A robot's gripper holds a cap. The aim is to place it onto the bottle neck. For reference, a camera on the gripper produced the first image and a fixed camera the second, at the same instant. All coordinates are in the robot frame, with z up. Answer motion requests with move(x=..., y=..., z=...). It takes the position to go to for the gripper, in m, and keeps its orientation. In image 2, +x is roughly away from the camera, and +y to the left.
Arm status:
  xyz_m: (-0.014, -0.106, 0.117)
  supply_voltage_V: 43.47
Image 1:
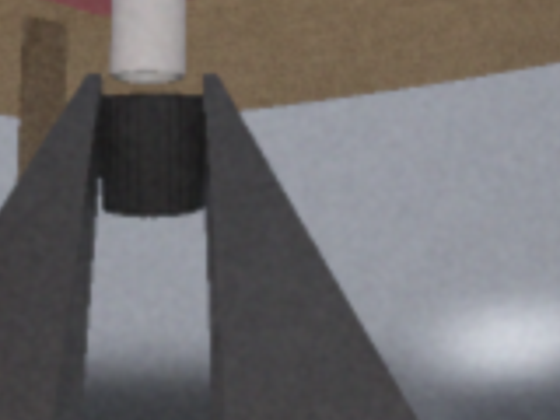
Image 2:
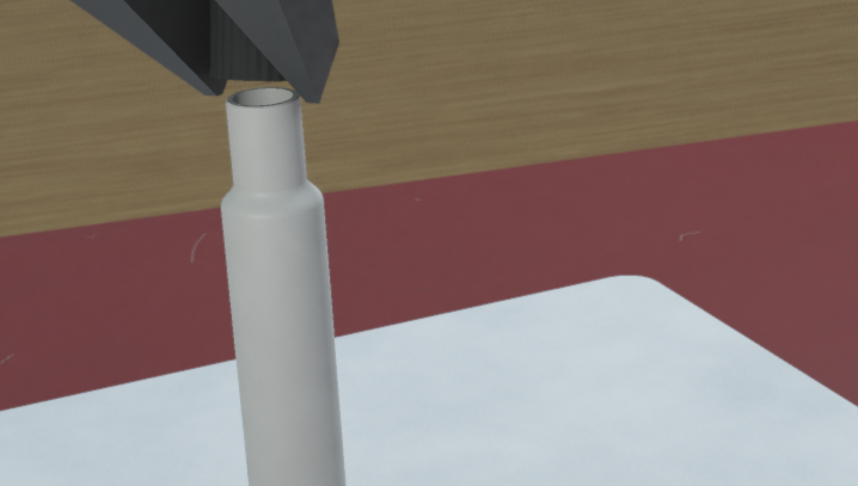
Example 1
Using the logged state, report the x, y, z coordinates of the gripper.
(-0.014, -0.106, 0.117)

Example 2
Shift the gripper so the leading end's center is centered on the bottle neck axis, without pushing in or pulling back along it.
move(x=-0.016, y=-0.106, z=0.117)
